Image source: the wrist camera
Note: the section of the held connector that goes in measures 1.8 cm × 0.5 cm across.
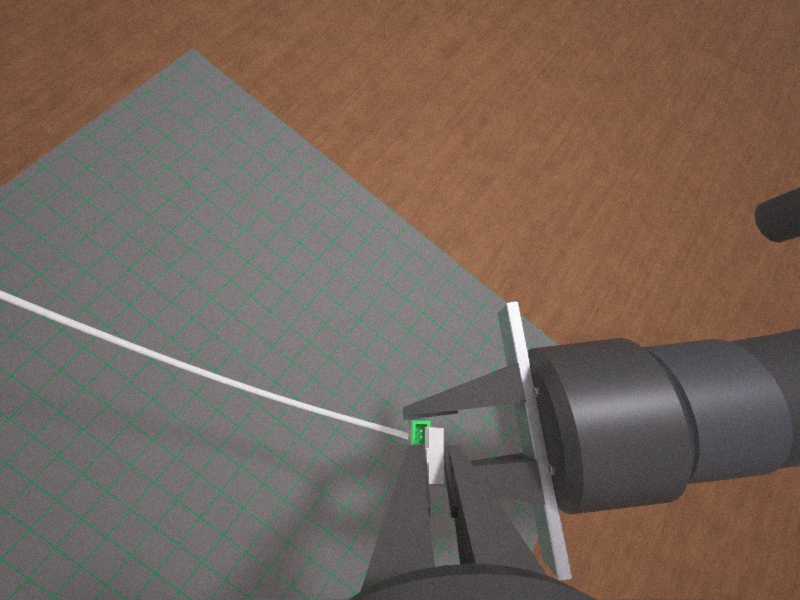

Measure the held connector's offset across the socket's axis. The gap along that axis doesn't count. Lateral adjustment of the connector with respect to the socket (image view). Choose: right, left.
Left
